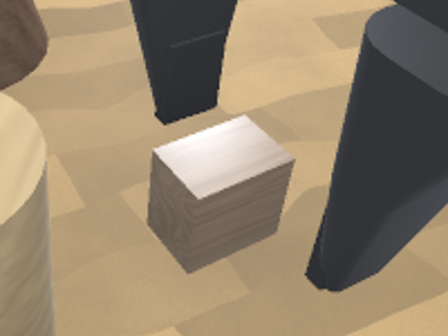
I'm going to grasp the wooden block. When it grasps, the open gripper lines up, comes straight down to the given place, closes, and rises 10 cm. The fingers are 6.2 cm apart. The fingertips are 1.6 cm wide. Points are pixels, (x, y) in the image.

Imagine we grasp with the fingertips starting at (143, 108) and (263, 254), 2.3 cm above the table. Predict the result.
It's held firmly, and lifts cleanly.
